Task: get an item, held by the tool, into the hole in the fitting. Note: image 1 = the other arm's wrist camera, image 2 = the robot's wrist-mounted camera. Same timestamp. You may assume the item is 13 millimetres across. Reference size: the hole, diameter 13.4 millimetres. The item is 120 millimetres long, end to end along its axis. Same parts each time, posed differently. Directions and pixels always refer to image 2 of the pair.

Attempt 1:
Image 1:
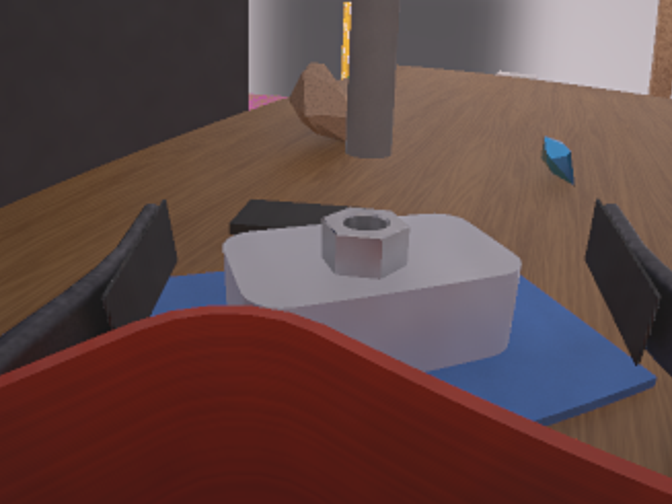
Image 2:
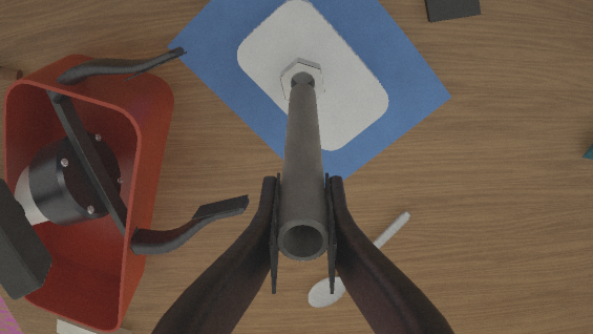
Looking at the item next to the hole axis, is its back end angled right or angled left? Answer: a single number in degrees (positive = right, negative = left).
0

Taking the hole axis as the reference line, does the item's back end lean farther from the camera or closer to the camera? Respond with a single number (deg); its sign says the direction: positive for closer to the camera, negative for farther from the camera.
0

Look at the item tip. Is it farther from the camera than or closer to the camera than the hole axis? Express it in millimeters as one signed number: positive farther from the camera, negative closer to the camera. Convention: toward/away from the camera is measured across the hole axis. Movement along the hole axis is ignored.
0
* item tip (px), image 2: (302, 95)
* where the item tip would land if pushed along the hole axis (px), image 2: (302, 84)
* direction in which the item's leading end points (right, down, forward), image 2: [0.01, -0.49, 0.87]
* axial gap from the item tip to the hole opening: 21 mm

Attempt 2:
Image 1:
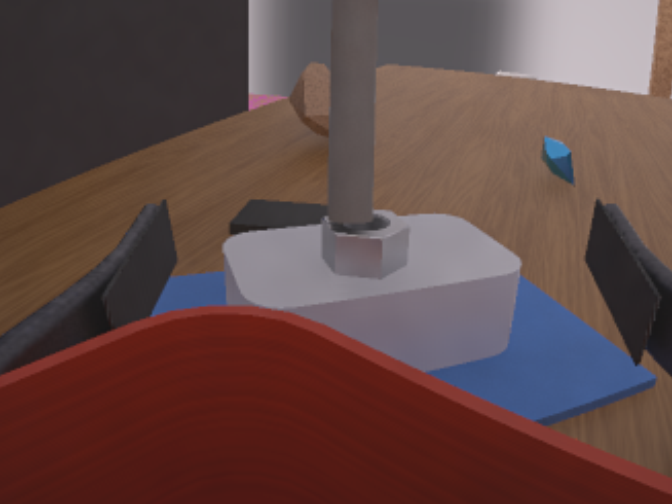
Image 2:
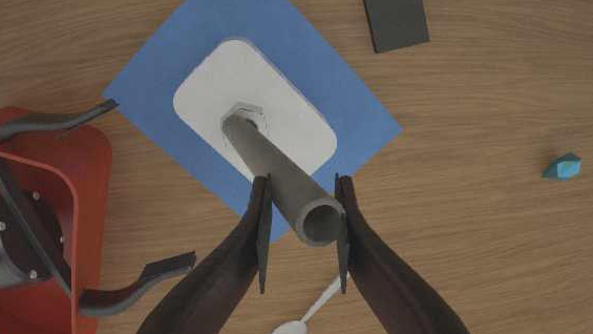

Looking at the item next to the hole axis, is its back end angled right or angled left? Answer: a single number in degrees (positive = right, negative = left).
+11

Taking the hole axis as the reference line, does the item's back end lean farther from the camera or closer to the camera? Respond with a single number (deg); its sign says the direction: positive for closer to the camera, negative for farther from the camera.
+6

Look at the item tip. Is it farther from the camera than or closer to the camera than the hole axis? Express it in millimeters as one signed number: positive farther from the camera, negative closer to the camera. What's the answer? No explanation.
-3
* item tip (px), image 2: (234, 127)
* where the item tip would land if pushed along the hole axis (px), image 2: (234, 126)
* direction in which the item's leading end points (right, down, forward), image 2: [-0.32, -0.32, 0.89]
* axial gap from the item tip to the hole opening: 2 mm

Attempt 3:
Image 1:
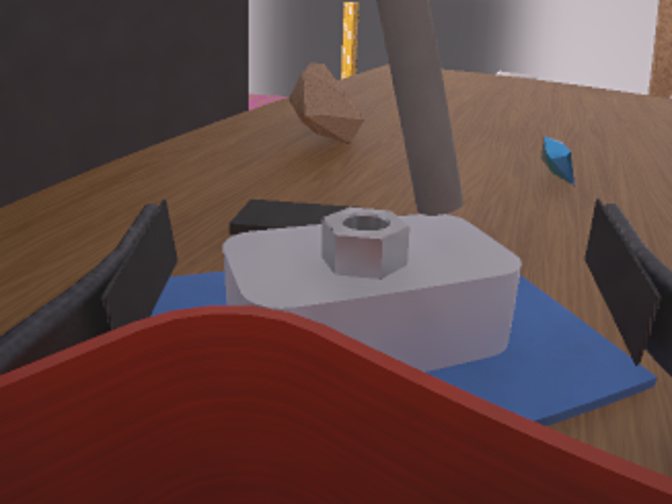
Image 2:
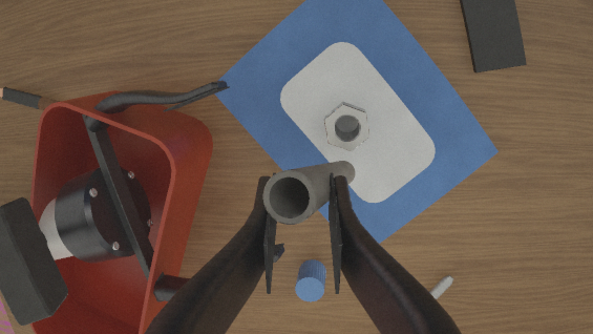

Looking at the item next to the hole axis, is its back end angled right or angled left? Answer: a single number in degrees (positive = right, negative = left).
-6

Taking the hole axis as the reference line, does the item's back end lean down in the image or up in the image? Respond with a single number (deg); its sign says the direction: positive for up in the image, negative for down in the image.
+13

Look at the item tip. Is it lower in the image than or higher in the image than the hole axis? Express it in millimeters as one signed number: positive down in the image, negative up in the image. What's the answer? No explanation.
+22
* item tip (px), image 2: (342, 173)
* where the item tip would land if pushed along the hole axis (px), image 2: (342, 168)
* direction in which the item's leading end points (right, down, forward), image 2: [0.21, -0.08, 0.97]
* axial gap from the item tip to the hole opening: 9 mm

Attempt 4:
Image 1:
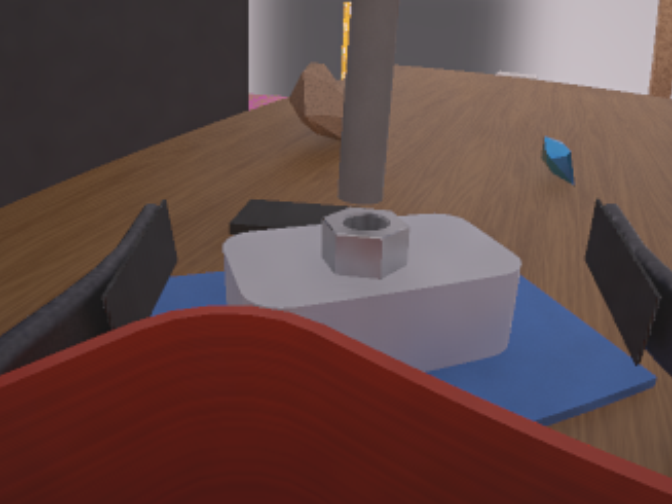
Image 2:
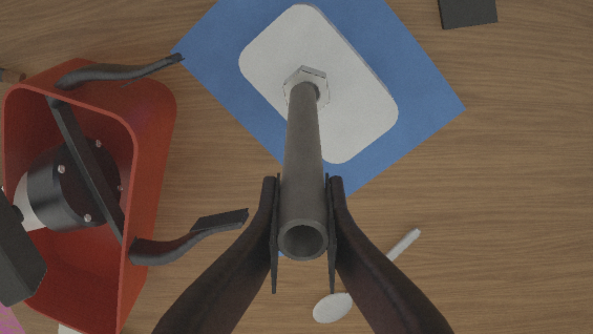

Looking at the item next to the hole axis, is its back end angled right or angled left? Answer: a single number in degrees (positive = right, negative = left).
+3

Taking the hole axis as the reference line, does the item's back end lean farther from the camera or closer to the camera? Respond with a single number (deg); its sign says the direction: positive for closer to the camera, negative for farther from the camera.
0

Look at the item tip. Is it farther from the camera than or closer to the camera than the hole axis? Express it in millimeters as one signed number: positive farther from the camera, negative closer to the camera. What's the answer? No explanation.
-1
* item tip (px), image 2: (302, 95)
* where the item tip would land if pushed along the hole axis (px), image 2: (303, 91)
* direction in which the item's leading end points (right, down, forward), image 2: [0.01, -0.49, 0.87]
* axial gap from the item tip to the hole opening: 8 mm
